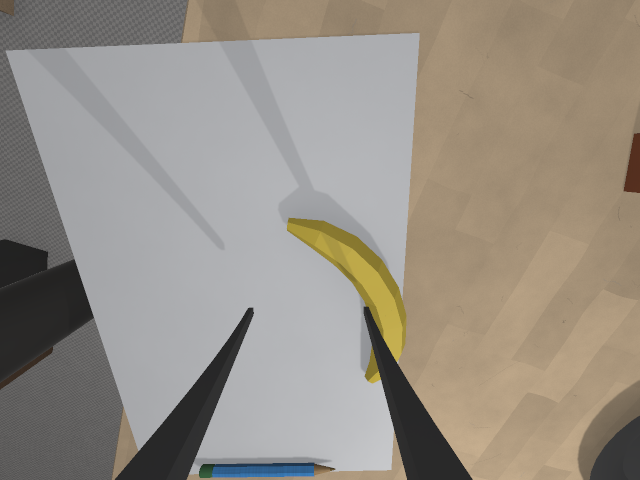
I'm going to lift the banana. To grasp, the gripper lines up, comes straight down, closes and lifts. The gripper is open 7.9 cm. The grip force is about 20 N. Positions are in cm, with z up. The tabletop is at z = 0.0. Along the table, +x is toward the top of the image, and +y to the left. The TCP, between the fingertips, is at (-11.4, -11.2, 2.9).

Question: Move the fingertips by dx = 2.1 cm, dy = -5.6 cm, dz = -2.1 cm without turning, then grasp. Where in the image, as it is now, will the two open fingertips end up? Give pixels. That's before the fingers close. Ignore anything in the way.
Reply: (330, 271) and (433, 270)

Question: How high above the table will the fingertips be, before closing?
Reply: 0.7 cm

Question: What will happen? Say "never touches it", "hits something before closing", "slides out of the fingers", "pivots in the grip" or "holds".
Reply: holds

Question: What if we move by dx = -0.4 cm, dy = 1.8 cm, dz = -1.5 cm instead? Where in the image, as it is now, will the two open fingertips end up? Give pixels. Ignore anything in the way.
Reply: (235, 303) and (337, 302)
